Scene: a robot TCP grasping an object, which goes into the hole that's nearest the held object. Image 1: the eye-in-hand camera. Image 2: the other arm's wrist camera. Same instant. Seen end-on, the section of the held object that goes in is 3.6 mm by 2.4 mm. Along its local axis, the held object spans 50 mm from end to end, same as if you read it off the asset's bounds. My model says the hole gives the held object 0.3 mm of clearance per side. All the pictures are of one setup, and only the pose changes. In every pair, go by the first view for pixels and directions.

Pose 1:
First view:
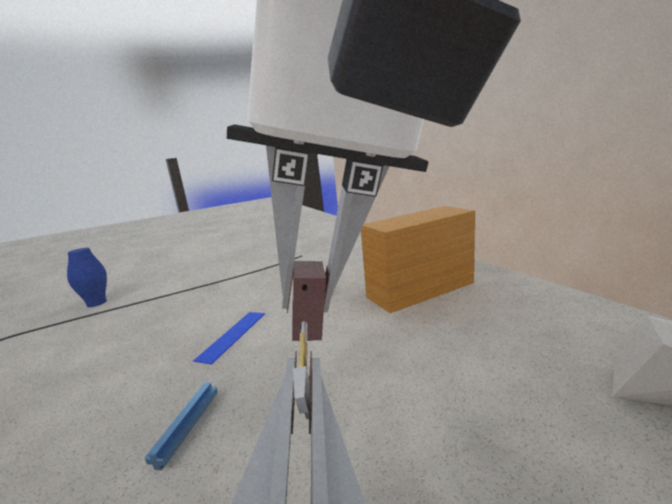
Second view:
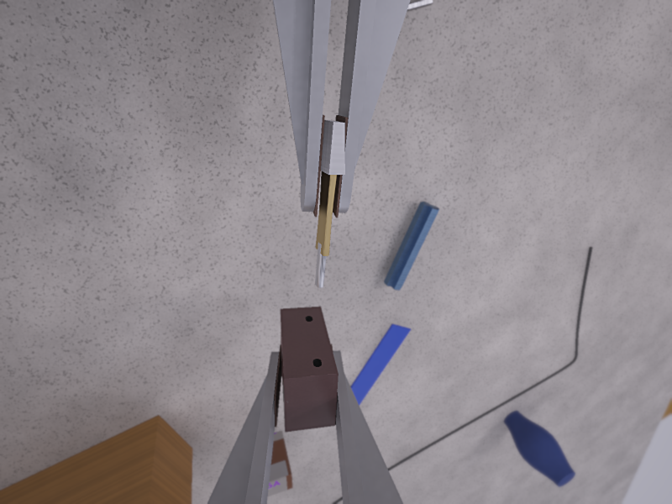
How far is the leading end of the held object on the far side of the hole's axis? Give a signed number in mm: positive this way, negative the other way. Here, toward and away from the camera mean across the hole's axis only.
5.7
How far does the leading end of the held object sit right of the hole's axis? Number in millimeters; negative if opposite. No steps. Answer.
-1.1
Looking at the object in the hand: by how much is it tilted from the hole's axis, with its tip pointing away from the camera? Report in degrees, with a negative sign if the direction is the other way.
1
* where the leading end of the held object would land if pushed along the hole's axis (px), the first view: (303, 297)
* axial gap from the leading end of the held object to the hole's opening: 26.6 mm

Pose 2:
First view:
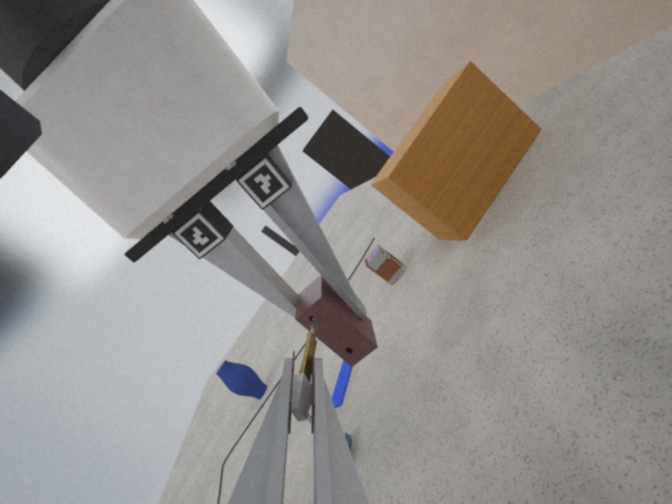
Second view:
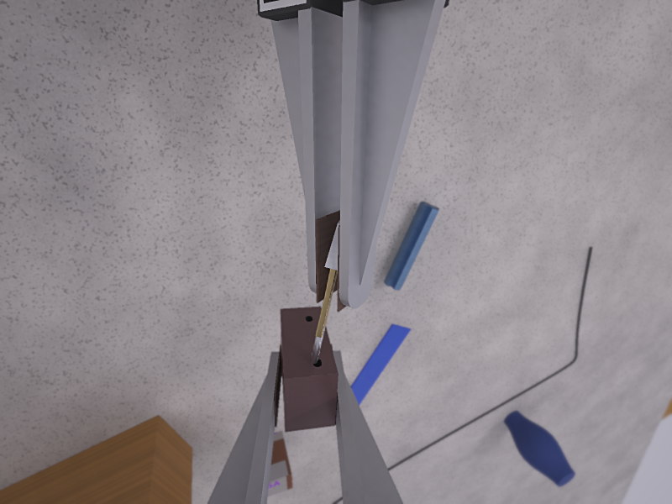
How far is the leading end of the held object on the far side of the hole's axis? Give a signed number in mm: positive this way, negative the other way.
-0.1
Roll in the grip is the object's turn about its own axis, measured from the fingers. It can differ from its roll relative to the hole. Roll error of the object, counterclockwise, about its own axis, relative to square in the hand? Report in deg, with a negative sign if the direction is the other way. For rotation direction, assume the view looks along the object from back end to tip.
26
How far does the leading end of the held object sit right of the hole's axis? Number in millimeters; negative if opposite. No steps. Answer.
1.3
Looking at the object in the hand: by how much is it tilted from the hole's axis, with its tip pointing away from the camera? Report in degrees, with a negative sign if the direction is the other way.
-7
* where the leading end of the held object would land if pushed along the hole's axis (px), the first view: (315, 319)
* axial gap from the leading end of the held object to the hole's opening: 0.4 mm

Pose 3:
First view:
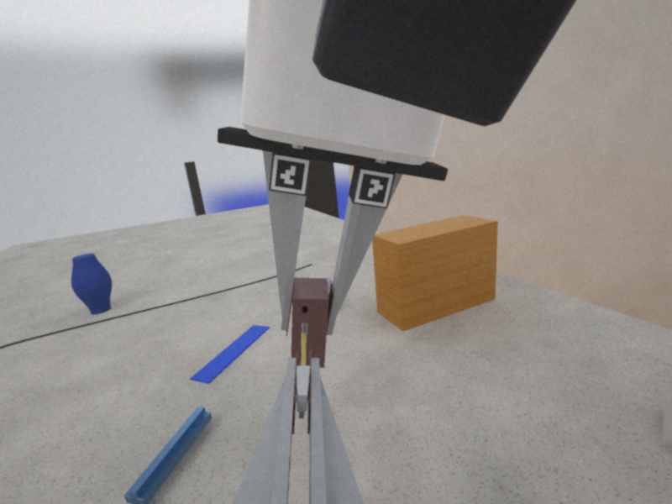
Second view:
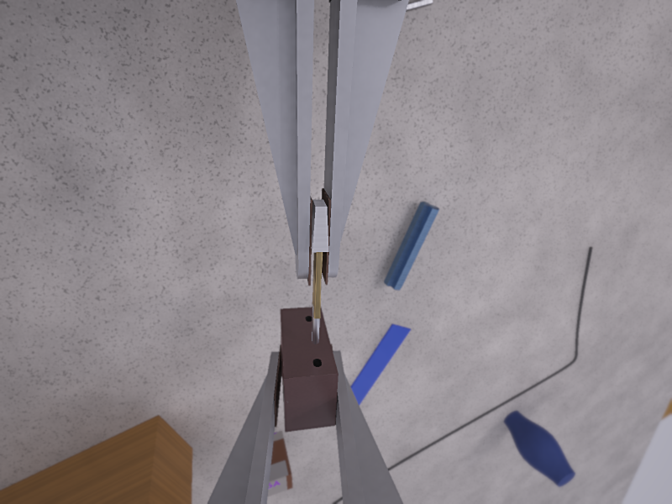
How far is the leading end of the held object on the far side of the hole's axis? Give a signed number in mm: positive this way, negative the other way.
6.1
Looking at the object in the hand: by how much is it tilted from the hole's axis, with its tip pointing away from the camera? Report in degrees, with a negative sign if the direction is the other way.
2
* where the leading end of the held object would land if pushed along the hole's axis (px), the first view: (304, 320)
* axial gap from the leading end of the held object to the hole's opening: 4.3 mm
